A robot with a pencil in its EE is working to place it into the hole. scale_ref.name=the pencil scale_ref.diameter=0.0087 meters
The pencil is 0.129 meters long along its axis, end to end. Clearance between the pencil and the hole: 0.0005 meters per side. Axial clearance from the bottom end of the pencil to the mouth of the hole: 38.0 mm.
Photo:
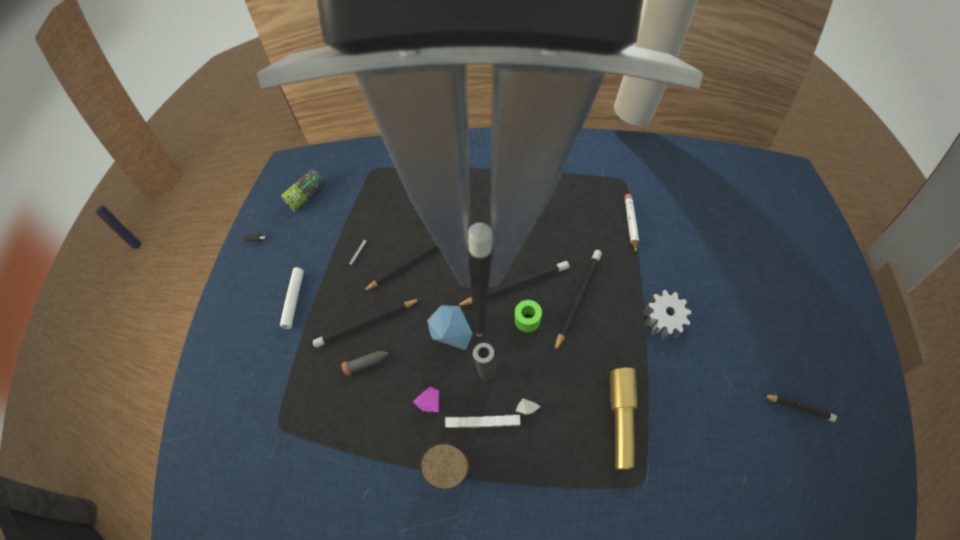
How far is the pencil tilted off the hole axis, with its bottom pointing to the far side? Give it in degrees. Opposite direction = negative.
5
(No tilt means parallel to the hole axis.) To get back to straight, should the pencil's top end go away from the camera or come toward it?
Away
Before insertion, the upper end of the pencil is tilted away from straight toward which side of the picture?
Right
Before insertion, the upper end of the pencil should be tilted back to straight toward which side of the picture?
Left
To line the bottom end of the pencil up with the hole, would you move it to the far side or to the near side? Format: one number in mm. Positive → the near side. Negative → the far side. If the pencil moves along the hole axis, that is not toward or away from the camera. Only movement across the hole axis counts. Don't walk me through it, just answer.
-0.9
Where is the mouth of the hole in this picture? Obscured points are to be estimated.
(483, 352)
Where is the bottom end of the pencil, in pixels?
(479, 336)
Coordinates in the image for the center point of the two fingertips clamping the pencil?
(480, 284)
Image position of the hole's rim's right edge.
(489, 351)
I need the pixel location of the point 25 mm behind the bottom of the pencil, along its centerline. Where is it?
(479, 325)
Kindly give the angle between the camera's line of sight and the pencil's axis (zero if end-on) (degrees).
17
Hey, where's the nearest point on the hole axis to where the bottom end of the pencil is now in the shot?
(479, 335)
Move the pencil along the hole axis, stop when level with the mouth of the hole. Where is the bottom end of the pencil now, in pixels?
(483, 353)
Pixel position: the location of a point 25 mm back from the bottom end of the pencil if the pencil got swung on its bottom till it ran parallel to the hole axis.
(476, 322)
